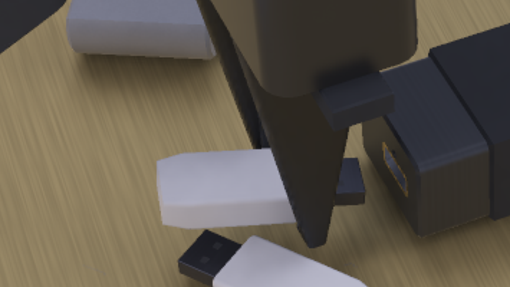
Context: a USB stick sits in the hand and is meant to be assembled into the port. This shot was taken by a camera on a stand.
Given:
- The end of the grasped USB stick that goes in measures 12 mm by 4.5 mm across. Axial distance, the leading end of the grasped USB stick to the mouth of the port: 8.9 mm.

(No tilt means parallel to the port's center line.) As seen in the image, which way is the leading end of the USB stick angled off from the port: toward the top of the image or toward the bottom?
bottom
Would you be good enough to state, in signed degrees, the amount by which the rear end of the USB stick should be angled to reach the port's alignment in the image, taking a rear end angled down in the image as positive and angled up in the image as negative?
+15°
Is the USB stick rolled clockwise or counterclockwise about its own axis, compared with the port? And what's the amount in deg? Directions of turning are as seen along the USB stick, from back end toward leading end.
0 degrees
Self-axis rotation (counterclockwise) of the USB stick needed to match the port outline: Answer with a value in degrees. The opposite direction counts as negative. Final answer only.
0
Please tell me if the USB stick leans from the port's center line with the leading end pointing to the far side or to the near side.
near side
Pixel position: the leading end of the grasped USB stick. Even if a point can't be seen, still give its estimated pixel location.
[361, 180]
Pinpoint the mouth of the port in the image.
[395, 169]
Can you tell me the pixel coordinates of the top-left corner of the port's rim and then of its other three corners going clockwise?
[384, 145], [405, 178], [406, 193], [385, 160]
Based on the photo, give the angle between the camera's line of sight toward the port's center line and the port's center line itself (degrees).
75
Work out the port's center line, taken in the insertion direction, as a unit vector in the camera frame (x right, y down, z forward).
[0.91, -0.31, 0.28]
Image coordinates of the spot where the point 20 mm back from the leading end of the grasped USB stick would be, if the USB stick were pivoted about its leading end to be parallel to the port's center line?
[283, 206]
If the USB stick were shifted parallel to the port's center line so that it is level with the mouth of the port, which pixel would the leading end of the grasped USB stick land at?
[395, 169]
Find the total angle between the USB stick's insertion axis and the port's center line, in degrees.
15
